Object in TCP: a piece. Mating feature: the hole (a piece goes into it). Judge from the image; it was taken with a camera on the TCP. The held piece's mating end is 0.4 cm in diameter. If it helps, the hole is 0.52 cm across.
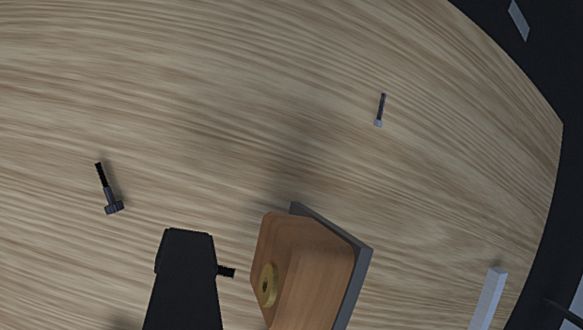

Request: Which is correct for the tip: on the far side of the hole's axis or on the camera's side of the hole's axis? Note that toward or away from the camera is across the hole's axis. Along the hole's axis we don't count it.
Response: Far side

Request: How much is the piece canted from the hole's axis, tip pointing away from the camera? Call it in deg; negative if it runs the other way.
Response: -13

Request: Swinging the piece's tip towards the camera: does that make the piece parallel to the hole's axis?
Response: No

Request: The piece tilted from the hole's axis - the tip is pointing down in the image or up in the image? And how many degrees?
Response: 5° down

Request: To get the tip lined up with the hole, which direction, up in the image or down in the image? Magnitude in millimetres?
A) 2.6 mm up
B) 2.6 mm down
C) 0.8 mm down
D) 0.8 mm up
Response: B

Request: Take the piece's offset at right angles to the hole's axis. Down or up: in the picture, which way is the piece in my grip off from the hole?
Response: up
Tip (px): (234, 273)
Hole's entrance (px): (264, 284)
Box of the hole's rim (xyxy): [262, 277, 267, 292]
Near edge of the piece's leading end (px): (234, 273)
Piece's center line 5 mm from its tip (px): (220, 270)
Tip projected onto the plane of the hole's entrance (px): (264, 276)
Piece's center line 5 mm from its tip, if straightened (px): (219, 271)
